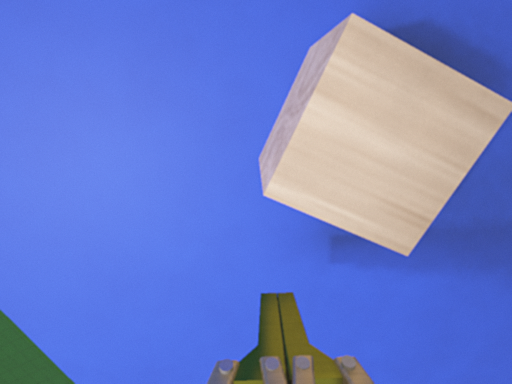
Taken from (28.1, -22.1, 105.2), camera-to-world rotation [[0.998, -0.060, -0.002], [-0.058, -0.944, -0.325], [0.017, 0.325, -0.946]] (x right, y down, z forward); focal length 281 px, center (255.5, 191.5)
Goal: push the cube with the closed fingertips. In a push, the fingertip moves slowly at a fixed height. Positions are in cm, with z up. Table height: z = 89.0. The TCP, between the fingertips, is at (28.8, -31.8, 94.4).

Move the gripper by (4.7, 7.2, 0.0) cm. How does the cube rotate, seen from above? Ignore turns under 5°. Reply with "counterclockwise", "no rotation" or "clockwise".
counterclockwise

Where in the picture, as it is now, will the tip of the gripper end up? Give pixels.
(391, 155)

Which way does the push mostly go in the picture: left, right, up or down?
up
